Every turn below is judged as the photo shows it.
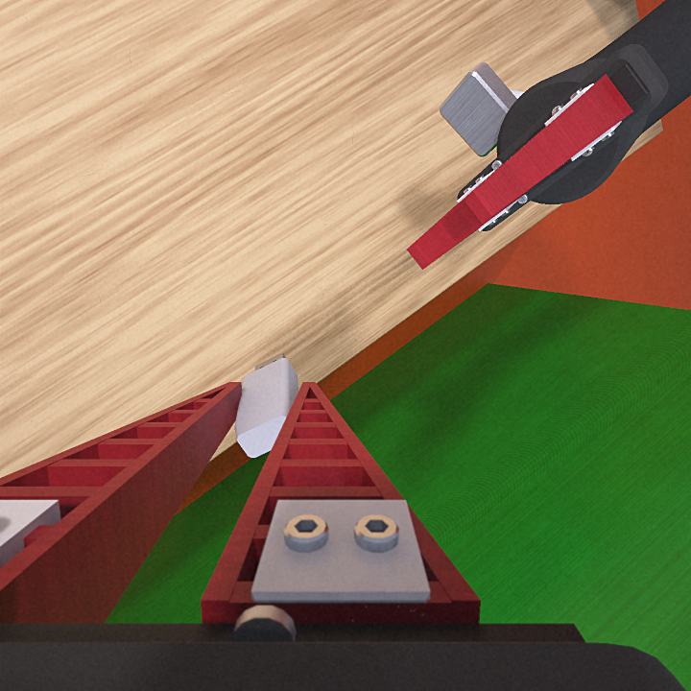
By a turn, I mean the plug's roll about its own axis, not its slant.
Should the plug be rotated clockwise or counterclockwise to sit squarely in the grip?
Clockwise
